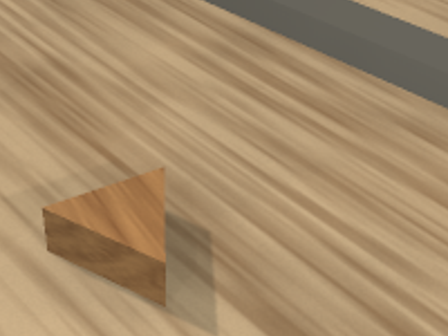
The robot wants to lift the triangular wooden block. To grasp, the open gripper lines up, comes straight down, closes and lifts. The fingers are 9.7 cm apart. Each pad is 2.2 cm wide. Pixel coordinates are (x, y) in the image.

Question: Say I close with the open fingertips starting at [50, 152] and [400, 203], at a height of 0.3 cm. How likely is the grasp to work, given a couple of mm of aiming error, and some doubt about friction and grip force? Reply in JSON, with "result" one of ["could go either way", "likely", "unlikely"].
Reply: {"result": "unlikely"}
